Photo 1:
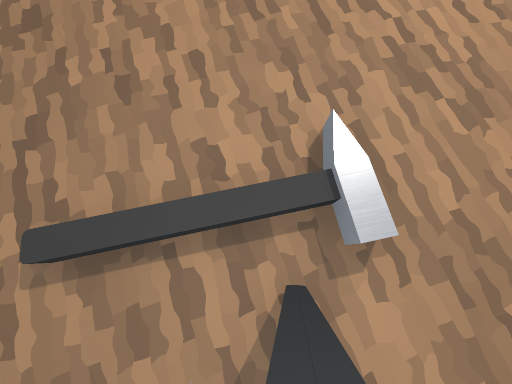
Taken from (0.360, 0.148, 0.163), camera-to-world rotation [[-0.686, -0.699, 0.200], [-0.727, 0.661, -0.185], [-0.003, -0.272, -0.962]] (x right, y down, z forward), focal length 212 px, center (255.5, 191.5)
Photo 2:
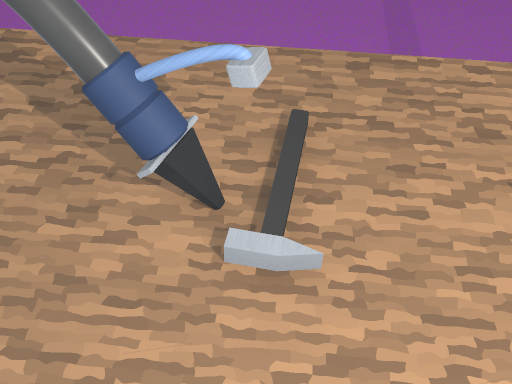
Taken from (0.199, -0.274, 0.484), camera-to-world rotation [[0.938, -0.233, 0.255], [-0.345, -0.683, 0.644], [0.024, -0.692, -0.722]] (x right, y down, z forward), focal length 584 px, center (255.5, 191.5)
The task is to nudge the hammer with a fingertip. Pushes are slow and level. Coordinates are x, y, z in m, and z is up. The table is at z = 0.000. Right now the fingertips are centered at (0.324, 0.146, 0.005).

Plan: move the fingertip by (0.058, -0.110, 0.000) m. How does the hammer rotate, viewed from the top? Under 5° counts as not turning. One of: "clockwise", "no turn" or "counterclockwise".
clockwise

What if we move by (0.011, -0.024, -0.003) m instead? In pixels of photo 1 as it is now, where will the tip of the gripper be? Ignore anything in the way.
(305, 250)

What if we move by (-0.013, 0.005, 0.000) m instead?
(303, 308)
